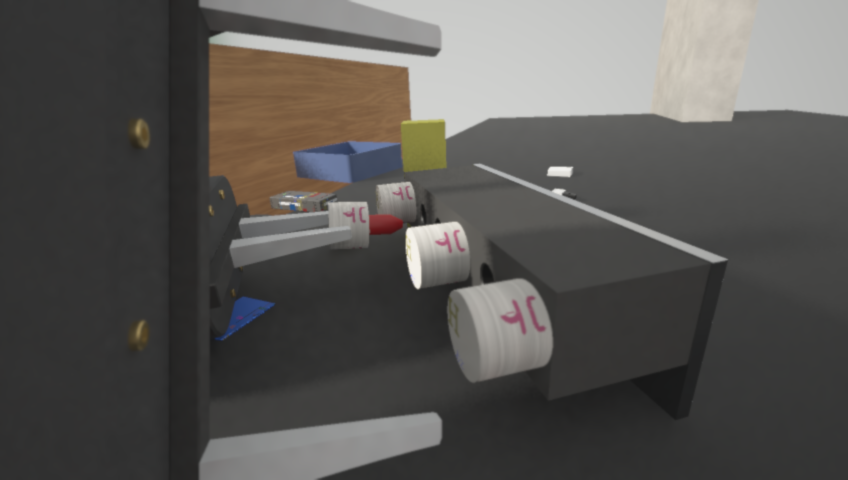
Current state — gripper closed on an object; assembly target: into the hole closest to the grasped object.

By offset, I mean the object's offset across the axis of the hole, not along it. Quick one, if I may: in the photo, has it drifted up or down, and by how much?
Down, 4 mm
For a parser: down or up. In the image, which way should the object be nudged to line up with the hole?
up
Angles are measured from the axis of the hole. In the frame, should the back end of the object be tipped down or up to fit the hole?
down
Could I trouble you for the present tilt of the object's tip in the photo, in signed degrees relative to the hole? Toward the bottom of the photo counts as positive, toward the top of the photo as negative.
+6°
